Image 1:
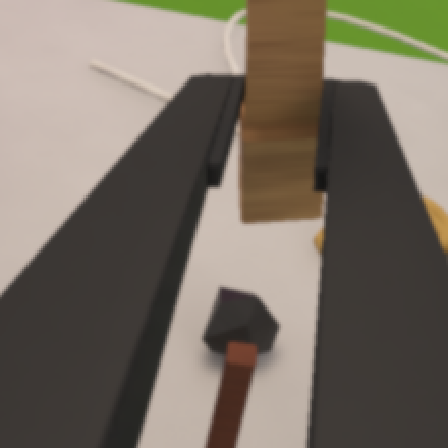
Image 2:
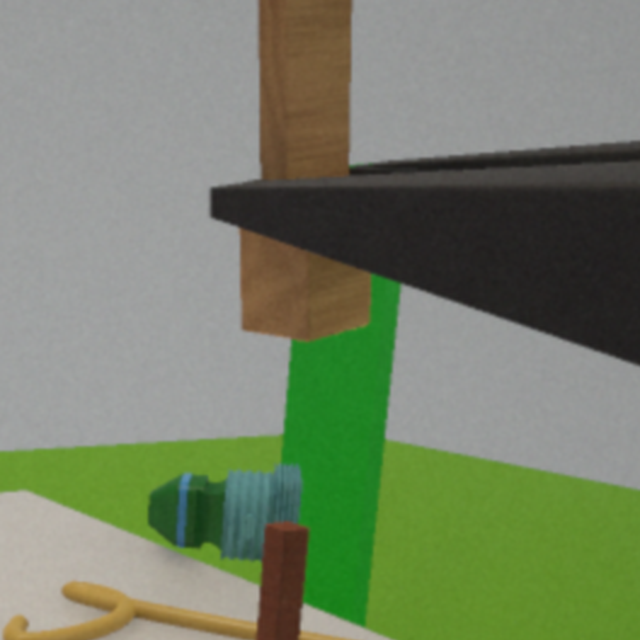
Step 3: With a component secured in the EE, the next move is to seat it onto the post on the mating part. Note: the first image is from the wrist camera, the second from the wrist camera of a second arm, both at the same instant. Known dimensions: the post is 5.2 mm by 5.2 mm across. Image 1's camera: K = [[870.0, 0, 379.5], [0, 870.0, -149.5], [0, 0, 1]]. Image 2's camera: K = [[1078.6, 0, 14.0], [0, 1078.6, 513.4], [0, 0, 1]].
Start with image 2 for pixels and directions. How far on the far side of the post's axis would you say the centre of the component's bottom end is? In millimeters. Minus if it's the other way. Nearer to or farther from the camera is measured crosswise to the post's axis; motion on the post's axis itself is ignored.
0.0
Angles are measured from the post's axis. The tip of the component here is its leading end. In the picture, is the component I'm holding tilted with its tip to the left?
No
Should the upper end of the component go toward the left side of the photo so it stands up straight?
No
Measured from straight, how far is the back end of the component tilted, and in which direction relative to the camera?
10°, toward the camera
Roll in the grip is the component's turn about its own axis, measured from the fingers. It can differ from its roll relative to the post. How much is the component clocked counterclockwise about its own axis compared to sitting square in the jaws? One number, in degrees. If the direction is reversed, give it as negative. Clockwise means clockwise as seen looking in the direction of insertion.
+10
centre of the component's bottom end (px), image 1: x=279, y=197
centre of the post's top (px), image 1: x=242, y=353
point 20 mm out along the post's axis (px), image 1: x=266, y=252
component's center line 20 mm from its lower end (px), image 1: x=283, y=93
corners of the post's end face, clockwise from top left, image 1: x=228, y=341, x=257, y=345, x=256, y=366, x=226, y=362
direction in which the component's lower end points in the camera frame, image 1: [-0.06, 0.97, 0.23]
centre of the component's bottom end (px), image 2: x=304, y=327
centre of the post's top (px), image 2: x=287, y=526
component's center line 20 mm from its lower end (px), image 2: x=305, y=188
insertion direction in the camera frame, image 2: [-0.03, 0.97, 0.22]
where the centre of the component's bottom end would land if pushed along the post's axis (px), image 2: x=287, y=526
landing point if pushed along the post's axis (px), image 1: x=242, y=353
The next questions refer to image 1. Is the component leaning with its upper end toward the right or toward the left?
Its upper end is leaning toward the left.
